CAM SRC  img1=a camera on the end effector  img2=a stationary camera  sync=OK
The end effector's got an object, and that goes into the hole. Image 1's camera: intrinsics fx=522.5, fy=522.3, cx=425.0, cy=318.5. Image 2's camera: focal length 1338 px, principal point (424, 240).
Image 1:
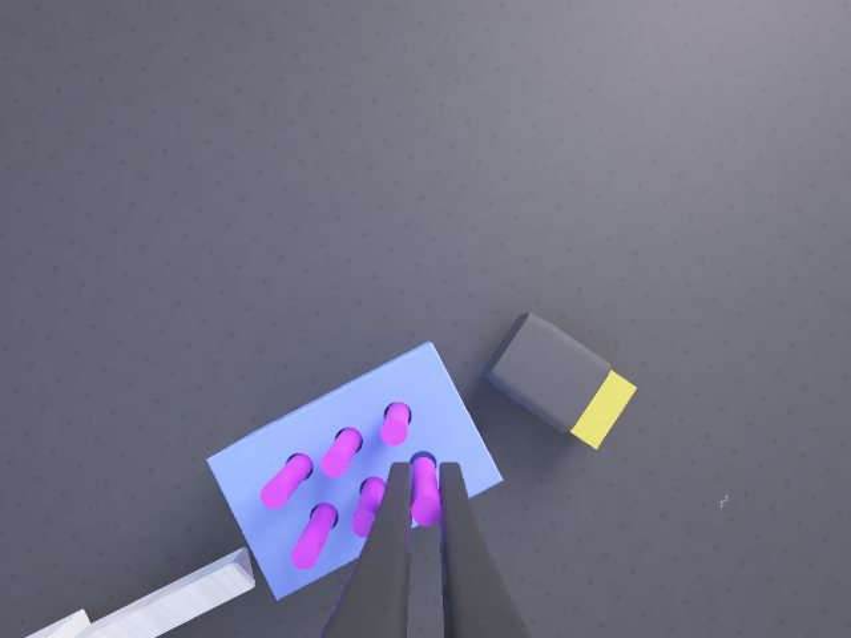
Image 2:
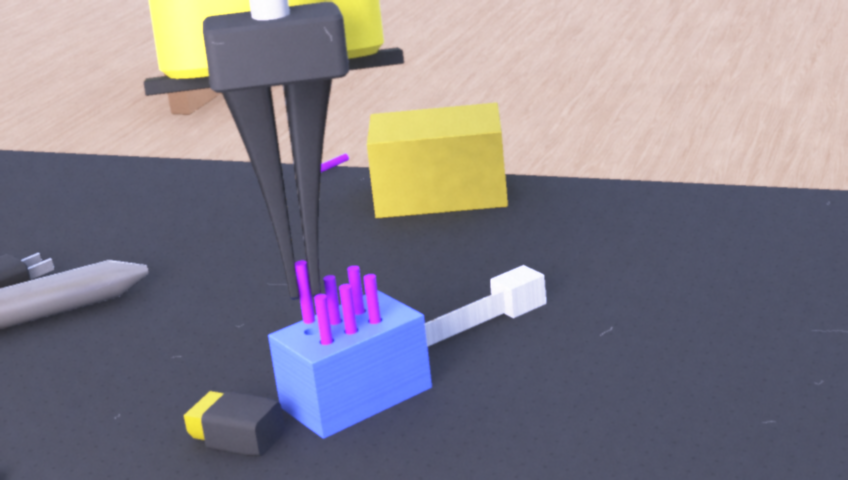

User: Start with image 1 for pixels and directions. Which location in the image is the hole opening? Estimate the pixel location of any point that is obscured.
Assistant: (422, 465)
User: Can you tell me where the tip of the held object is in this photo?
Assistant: (423, 468)
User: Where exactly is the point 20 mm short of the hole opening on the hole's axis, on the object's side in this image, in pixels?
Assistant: (424, 491)
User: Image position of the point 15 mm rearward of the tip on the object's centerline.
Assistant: (425, 489)
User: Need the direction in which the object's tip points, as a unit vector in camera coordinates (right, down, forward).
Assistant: [-0.02, 0.03, 1.00]
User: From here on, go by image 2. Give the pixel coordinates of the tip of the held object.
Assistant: (309, 321)
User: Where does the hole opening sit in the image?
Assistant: (311, 331)
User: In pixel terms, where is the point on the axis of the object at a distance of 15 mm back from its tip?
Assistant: (304, 289)
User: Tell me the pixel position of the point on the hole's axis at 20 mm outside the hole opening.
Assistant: (304, 289)
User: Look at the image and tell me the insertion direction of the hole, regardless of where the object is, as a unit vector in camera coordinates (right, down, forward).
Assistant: [0.10, 0.91, 0.41]
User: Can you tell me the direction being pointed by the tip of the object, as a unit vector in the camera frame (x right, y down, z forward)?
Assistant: [0.10, 0.91, 0.41]
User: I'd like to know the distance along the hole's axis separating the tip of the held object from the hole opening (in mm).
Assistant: 5.3 mm
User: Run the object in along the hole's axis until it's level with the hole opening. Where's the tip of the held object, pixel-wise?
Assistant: (311, 332)
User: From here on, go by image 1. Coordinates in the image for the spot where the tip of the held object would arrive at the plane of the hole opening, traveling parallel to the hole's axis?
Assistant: (423, 462)
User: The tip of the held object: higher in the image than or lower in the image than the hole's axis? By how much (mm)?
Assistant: higher, 0.5 mm
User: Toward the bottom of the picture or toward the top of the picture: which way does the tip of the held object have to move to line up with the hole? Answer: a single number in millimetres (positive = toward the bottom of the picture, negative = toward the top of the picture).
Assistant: 0.5
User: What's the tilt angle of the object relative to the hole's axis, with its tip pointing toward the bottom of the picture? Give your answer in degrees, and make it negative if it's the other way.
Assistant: -0.1
